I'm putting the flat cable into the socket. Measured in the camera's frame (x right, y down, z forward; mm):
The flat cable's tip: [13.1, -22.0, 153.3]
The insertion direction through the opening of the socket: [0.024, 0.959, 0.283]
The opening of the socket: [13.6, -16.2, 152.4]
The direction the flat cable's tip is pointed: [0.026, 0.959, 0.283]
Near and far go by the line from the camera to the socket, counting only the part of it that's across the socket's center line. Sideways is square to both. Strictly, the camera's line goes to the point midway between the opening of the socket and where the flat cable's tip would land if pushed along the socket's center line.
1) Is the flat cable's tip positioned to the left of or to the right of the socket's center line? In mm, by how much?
1 mm left
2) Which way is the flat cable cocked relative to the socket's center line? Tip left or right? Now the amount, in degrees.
0°
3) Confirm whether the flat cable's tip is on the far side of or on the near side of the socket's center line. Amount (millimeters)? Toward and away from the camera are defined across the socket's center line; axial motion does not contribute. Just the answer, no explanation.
3 mm to the far side
